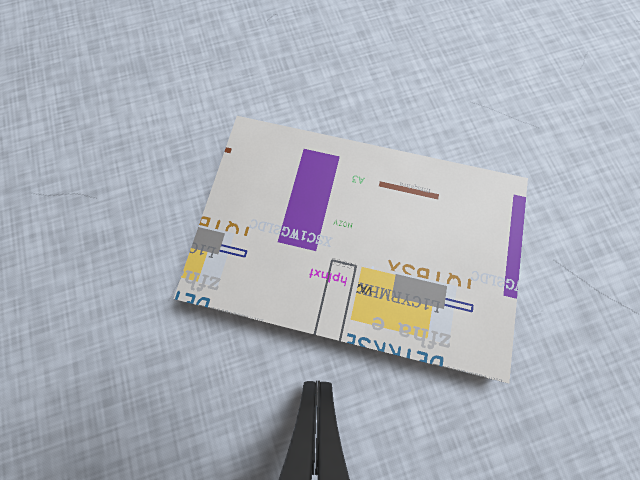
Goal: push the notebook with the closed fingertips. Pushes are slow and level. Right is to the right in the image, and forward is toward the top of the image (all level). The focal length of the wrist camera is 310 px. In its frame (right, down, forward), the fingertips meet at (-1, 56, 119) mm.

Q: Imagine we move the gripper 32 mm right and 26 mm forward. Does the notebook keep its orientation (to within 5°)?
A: No.
